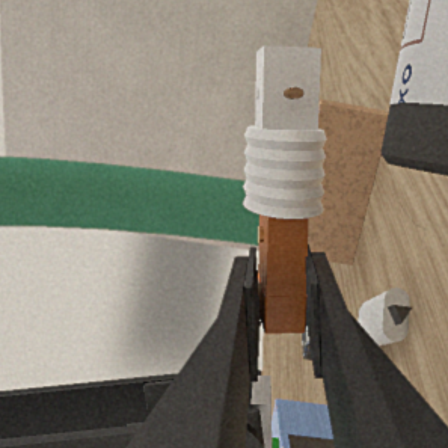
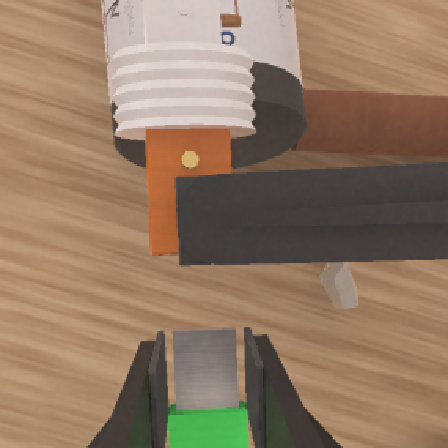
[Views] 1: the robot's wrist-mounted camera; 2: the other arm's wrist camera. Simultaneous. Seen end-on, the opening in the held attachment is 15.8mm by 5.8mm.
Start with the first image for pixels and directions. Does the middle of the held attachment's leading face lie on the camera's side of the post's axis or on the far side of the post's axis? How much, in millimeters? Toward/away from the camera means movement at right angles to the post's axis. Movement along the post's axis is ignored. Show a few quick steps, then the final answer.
The first image: leading end at (279,318), post at (261,389)
The second image: leading end at (192,253), post at (204,328)
Let g be the gap along the axis, d the offset away from the first image's camera, and s the offset to the right in the first image
s ≈ 4.7 mm
In the first image it looks 16.4 mm out along the axis: 0.89 g + 0.46 d - 0.01 s = 16.4
In the second image it looks -2.0 mm across the axis (right is positive): -1.0 d - 0.01 s = -2.0
Solving: g = 17.5 mm, d = 2.0 mm
Final answer: far side, 2.0 mm
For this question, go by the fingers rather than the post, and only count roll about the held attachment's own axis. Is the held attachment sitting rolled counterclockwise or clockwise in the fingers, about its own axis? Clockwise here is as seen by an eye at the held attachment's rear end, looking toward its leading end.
counterclockwise
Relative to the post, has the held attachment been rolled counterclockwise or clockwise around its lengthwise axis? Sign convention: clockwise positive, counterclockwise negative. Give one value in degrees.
-7
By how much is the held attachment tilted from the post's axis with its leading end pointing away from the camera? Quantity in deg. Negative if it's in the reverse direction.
0
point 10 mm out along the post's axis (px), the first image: (260,351)
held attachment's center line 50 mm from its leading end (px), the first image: (285,111)
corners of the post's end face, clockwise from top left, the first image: (253,375), (270,375), (270,403), (251,404)
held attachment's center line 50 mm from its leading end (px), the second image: (181,38)
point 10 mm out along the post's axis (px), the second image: (202,286)
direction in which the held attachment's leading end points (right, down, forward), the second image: [0.05, 1.00, 0.07]
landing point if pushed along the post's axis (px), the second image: (195,326)
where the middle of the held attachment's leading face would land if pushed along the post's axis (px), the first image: (280,385)
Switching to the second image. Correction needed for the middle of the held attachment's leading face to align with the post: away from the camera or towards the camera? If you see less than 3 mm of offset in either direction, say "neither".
towards
